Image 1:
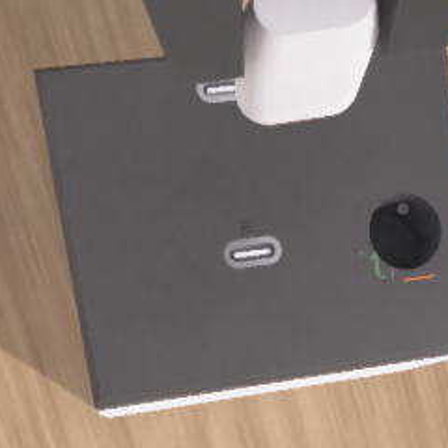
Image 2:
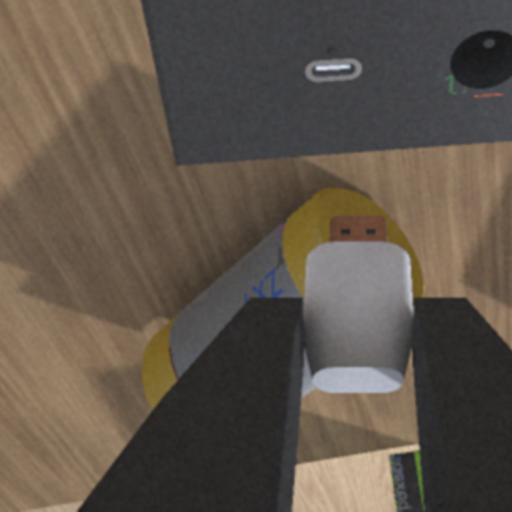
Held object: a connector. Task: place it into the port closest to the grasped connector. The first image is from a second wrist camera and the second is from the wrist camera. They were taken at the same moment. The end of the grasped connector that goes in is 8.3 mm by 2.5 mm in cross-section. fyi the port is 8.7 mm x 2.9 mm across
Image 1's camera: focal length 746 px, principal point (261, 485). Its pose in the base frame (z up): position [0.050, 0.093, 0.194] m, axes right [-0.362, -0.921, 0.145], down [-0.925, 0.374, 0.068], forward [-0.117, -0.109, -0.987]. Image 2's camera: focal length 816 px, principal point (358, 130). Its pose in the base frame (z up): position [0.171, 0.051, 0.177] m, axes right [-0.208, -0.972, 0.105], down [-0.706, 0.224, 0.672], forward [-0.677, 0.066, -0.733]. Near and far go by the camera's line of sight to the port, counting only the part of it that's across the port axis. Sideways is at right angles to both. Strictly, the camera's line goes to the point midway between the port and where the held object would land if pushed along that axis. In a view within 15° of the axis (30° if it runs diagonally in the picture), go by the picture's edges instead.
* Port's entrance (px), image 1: (252, 252)
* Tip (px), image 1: (291, 113)
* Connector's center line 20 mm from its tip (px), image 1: (307, 30)
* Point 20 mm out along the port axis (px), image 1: (269, 222)
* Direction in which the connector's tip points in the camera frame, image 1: [-0.04, -0.09, 1.00]
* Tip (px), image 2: (358, 220)
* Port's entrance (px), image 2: (333, 70)
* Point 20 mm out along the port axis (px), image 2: (343, 141)
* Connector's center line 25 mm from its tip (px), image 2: (358, 373)
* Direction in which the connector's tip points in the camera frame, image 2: [0.00, -0.68, 0.74]
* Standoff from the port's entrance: 44.2 mm
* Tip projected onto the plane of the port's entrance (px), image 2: (333, 40)
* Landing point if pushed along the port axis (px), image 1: (247, 214)
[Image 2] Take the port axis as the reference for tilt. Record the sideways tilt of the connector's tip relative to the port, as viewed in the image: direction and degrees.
Right, 6°
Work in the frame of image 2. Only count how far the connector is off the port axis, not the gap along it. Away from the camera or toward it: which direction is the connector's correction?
Away from the camera.
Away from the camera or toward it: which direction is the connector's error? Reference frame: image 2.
Toward the camera.
